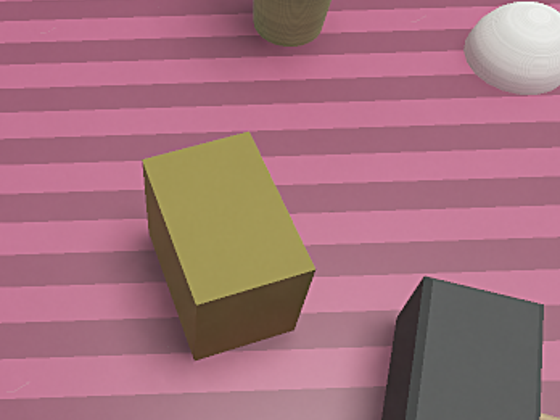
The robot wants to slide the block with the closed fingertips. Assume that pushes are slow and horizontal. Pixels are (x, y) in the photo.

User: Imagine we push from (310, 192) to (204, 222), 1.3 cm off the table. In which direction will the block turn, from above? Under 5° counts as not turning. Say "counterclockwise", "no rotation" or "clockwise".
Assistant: counterclockwise
